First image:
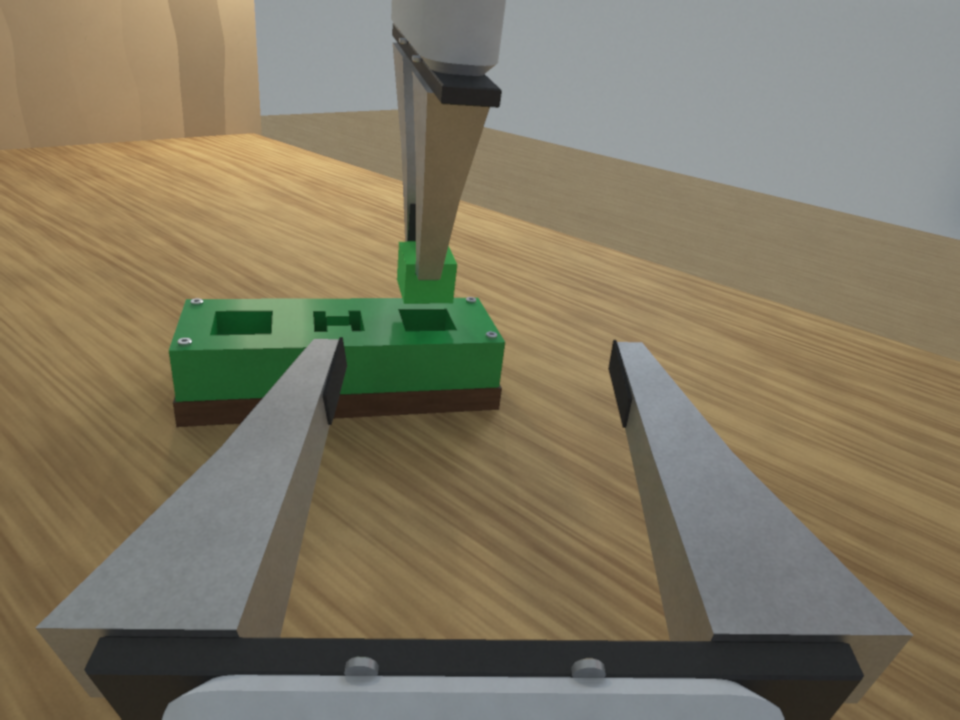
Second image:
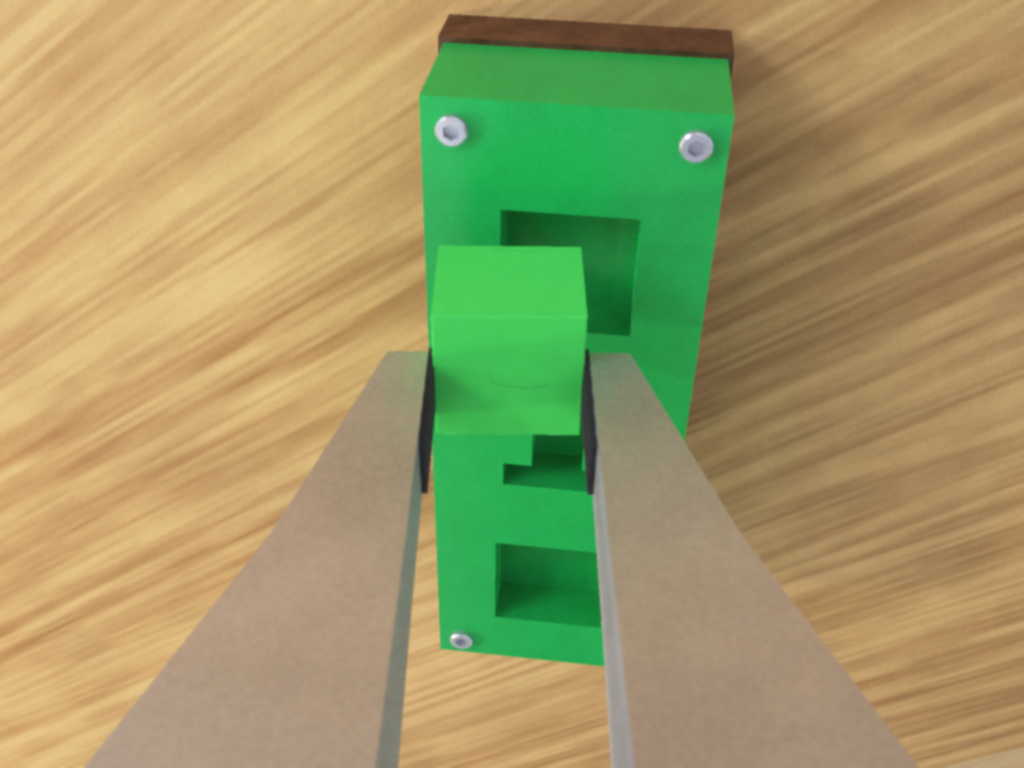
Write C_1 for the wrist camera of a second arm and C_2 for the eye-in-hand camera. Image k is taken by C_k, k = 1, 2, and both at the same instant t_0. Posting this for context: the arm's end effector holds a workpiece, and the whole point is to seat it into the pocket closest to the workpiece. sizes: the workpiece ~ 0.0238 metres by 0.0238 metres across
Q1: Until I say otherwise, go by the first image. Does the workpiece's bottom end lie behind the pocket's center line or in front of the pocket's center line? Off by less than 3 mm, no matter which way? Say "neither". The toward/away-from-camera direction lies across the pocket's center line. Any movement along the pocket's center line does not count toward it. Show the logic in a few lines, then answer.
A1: The first image: leading end at [424, 291], pocket at [427, 319]
The second image: leading end at [509, 304], pocket at [567, 275]
Let g be the gap along the axis, d the offset away from the first image's camera, and s the offset to the right in the first image
s ≈ -2.2 mm
In the first image it looks 13.6 mm out along the axis: 0.91 g + 0.42 d = 13.6
In the second image it looks -9.3 mm across the axis (right is positive): -0.99 d + 0.13 s = -9.3
Solving: g = 10.7 mm, d = 9.1 mm
So: Behind

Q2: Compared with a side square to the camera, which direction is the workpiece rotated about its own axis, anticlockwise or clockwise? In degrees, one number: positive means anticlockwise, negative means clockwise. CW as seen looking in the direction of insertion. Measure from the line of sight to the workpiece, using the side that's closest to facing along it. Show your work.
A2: Across its leading end, its midline runs from [400, 291] to [448, 291]
Square to the camera, that would run from [399, 289] to [448, 293]
So it's rolled about 12° anticlockwise
So: 12

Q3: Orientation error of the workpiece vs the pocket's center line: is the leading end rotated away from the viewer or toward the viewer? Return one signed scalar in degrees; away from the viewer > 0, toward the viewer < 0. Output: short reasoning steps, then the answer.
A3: Leading end at [424, 291]
10 mm back along its center line: [425, 273]
If it were straight, that would be at [425, 272]
The difference has a component of 0.8 px toward the viewer
At about 0.75 px/mm, that's 0.8 / 0.75 = 1.1 mm
Its back end leans asin(1.1 / 10) = 6° that way, so its leading end points away from the viewer
So: 6

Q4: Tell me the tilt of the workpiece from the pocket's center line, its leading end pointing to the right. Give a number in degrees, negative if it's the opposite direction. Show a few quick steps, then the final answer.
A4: Leading end at [424, 291]
10 mm back along its center line: [425, 273]
If it were straight, that would be at [425, 272]
The difference has a component of 0.3 px to the right
At about 2.09 px/mm, that's 0.3 / 2.09 = 0.1 mm
Its back end leans asin(0.1 / 10) = 1° that way, so its leading end points to the left
So: -1

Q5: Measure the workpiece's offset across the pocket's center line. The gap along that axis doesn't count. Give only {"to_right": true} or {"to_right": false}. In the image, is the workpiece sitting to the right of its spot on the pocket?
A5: {"to_right": false}

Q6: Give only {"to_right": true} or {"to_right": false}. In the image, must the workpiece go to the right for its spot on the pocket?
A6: {"to_right": true}
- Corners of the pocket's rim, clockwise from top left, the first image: [397, 309], [446, 308], [457, 330], [405, 331]
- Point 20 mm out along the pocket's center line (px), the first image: [429, 281]
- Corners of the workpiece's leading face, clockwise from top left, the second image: [438, 245], [580, 246], [574, 360], [442, 358]
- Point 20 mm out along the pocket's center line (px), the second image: [558, 338]
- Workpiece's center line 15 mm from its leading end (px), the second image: [508, 356]
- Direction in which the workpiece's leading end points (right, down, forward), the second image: [0.00, -0.62, 0.79]
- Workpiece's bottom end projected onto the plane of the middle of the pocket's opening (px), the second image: [516, 272]
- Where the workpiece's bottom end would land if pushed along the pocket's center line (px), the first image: [423, 311]
